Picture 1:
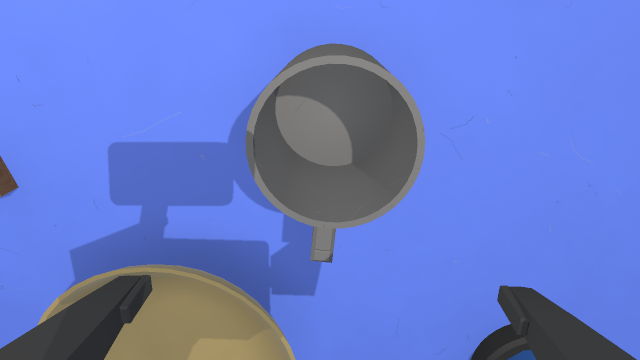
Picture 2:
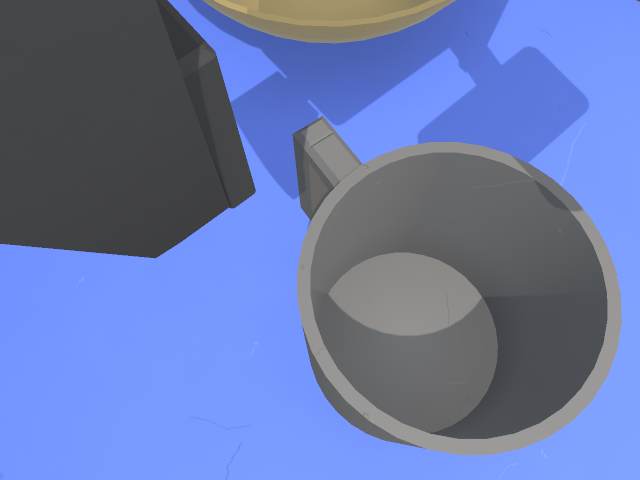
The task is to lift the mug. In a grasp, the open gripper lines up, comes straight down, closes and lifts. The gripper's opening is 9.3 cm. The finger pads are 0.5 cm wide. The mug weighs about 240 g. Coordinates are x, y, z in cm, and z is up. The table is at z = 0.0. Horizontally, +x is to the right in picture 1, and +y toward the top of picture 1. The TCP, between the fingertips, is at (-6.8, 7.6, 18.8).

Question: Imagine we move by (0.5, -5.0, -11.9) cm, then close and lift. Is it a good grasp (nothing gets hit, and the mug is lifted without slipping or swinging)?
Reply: Yes.

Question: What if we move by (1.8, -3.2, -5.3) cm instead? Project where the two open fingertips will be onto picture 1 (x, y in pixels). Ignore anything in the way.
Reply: (254, 276) and (484, 282)

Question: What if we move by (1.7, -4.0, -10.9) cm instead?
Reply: (272, 231) and (447, 236)
